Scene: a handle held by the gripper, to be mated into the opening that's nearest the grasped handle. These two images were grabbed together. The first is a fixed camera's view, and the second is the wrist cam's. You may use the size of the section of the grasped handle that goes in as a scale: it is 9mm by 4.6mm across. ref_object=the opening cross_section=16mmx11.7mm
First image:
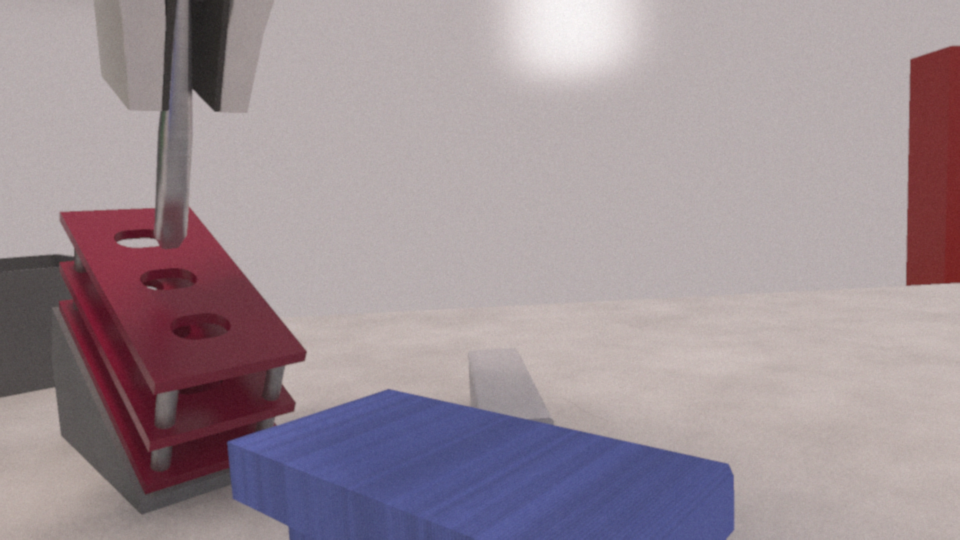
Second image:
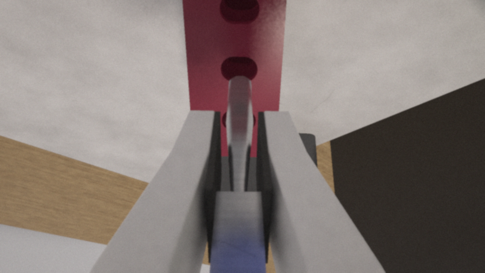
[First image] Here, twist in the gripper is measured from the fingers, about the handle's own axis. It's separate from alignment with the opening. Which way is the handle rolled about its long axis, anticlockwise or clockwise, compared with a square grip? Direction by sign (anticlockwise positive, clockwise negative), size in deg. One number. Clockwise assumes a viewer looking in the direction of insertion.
0
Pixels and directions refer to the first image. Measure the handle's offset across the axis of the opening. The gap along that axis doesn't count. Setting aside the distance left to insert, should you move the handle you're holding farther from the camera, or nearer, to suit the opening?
Farther
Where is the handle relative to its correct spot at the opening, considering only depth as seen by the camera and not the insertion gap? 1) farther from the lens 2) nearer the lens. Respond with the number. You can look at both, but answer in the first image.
2
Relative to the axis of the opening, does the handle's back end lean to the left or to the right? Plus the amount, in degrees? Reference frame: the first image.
2° left
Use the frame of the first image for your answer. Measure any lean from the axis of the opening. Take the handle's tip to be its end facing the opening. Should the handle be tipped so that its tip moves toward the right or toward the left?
Its tip should move toward the left.
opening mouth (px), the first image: [169, 278]
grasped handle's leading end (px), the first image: [170, 246]
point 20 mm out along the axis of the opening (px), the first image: [174, 220]
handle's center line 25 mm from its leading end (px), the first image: [173, 168]
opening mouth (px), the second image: [239, 69]
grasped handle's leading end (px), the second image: [240, 79]
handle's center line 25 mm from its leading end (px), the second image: [239, 108]
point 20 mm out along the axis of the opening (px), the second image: [237, 89]
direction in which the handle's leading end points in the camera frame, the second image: [0.00, -0.54, 0.84]
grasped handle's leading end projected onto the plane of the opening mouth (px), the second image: [241, 68]
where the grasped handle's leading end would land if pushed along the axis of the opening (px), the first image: [166, 280]
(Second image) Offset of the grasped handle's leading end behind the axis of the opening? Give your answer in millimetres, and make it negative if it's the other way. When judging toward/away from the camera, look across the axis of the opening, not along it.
-0.7
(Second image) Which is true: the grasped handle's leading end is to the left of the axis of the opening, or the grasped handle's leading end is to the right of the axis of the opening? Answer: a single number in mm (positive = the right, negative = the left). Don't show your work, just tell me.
0.8
